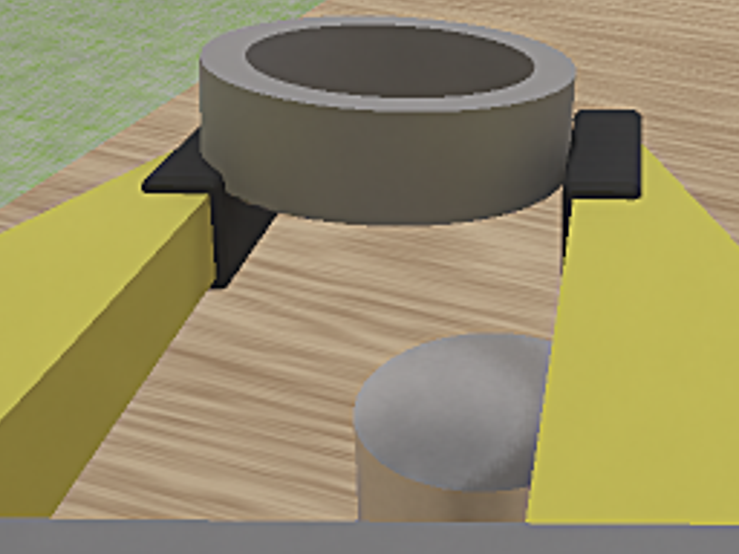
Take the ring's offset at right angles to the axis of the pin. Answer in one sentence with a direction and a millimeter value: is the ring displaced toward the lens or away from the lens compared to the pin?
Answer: It is displaced 6 mm away from the lens.
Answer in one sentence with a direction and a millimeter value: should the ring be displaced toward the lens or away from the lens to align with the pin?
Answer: It should be displaced 6 mm toward the lens.
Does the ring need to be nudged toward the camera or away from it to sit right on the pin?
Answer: Toward it
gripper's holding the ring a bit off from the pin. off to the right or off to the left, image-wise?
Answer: to the left
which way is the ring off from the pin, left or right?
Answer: left
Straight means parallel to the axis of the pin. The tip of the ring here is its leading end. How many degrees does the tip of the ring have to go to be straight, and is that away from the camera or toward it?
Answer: 8°, away from the camera
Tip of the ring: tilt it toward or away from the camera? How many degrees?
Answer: Away, 8°
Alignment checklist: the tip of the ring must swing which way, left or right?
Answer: right
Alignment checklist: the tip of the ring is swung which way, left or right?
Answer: left
